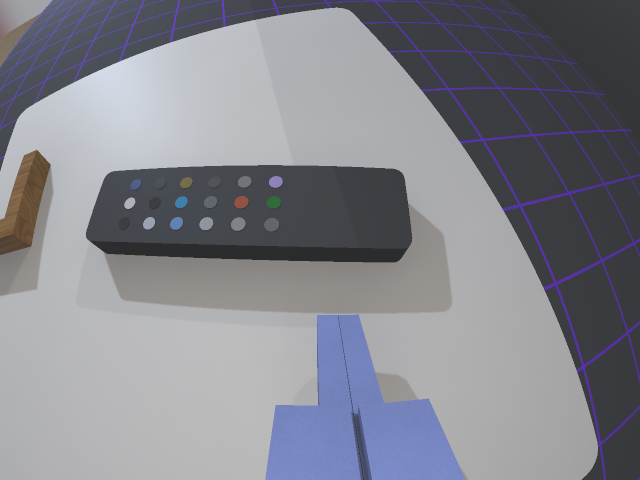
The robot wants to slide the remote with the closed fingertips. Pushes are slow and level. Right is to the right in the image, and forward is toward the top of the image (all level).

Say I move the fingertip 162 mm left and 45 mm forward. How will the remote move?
It slides along with almost no turn.

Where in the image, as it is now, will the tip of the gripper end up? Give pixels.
[61, 238]
